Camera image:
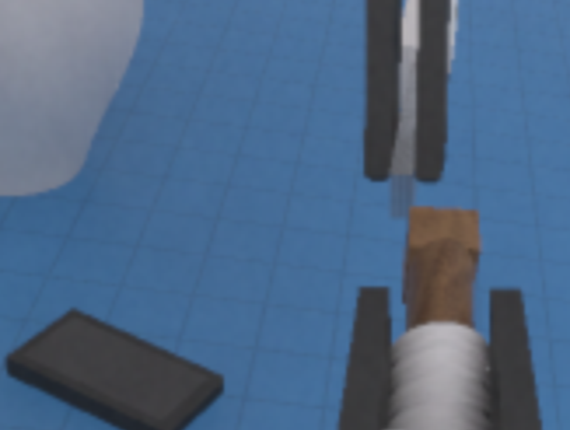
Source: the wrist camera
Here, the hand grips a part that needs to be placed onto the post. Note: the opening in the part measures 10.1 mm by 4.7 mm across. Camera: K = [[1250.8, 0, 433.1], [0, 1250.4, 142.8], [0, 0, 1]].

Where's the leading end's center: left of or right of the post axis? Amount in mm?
Right, 8.1 mm
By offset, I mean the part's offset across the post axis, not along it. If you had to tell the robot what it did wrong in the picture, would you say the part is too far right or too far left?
I'd say it's too far right.
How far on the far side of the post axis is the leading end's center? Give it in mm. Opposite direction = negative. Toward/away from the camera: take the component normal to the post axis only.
-1.1
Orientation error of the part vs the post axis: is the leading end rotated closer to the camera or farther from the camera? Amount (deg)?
Closer, 19°
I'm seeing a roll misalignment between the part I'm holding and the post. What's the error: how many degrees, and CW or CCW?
5° CW
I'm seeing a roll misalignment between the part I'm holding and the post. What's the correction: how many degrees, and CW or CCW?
5° CCW
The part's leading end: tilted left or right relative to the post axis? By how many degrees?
Left, 6°
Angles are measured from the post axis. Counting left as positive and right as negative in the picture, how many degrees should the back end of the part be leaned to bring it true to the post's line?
6°
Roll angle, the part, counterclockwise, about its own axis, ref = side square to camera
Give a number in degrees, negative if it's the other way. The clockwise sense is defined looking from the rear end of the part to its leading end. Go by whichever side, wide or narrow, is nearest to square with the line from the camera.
-5
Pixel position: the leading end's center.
(440, 237)
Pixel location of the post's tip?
(401, 196)
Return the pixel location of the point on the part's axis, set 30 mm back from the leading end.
(439, 384)
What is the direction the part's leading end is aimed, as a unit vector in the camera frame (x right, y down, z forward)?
[0.00, -0.74, 0.67]
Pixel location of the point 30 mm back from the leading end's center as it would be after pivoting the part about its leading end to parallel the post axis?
(428, 341)
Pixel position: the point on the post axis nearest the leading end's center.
(394, 236)
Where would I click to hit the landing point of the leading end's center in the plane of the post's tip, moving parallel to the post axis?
(444, 197)
